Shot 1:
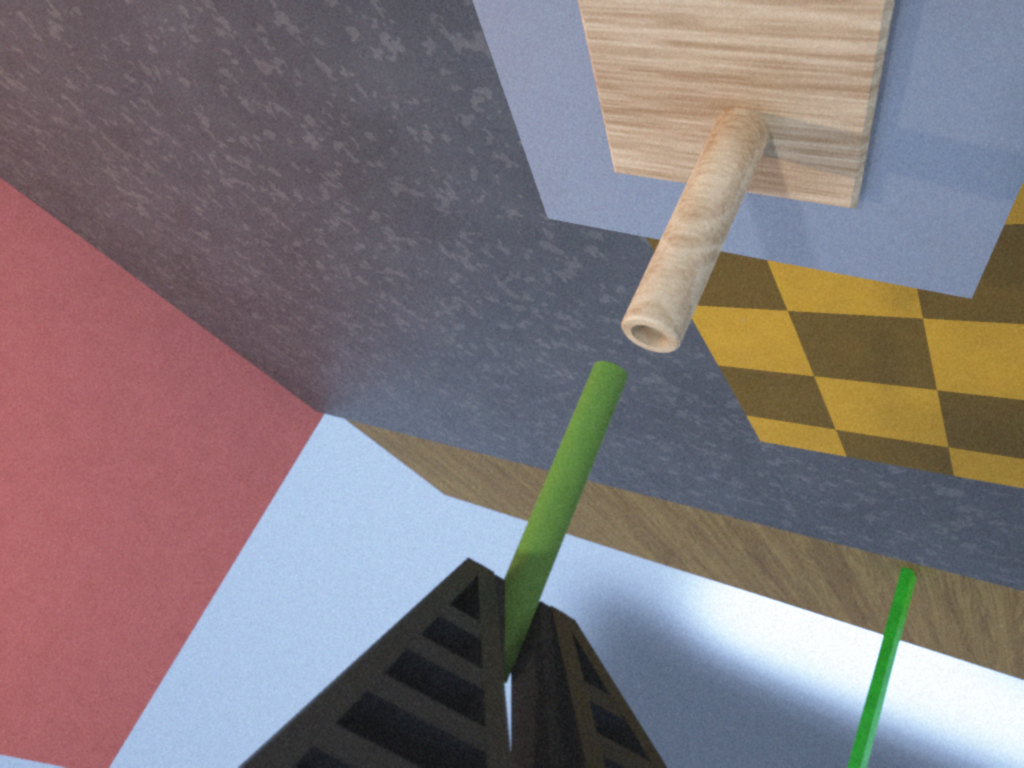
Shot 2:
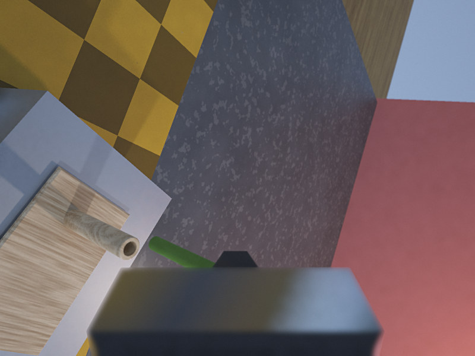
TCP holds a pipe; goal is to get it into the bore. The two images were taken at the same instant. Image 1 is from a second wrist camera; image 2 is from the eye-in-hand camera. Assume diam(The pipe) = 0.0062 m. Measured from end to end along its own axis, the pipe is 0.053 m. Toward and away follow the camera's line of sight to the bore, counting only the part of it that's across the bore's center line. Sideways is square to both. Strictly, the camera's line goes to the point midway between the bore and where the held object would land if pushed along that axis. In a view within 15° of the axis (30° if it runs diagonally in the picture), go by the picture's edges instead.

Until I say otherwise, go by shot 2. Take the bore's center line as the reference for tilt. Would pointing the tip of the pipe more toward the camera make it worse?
No

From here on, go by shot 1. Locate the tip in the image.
[610, 371]

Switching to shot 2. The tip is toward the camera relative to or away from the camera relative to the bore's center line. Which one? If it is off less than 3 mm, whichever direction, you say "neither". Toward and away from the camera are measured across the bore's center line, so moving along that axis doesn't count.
away

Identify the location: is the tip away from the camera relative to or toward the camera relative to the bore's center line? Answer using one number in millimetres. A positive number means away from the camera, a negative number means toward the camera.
6.4

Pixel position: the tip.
[154, 243]

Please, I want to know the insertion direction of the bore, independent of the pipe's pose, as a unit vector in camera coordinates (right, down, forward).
[-0.79, -0.19, 0.58]

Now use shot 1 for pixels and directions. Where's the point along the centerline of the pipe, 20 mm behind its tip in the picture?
[568, 473]

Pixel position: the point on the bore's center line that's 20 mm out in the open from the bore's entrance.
[601, 441]

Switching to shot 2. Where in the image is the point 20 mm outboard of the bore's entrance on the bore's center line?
[161, 265]

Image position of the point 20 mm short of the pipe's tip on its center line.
[185, 258]

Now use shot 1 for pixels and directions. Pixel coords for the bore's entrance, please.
[649, 336]

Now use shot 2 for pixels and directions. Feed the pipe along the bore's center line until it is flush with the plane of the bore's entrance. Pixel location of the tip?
[147, 239]

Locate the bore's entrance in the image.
[130, 248]

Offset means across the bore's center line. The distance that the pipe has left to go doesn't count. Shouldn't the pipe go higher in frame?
No

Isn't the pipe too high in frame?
Yes

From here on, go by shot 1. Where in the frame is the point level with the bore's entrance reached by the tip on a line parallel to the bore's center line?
[621, 348]

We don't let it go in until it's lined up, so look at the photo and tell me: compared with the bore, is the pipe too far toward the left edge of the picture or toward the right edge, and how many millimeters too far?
Toward the left edge, 3.4 mm
